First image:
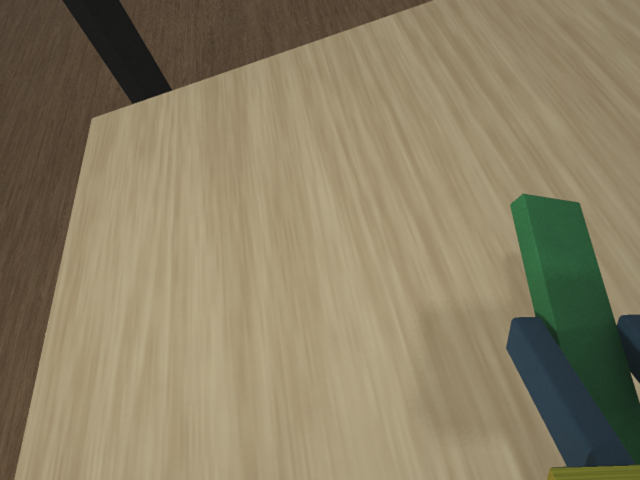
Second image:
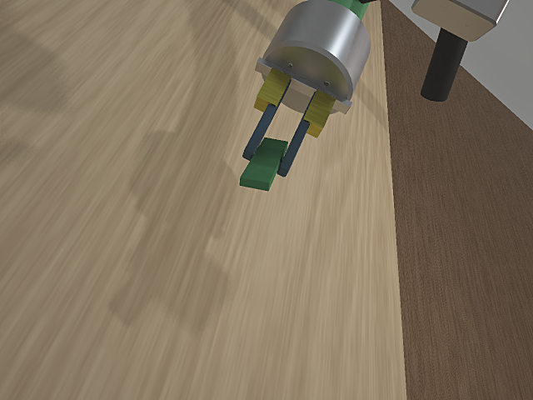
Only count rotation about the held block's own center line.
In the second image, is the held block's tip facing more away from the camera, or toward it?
toward
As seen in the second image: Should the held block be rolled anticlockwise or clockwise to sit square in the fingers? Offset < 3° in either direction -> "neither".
clockwise
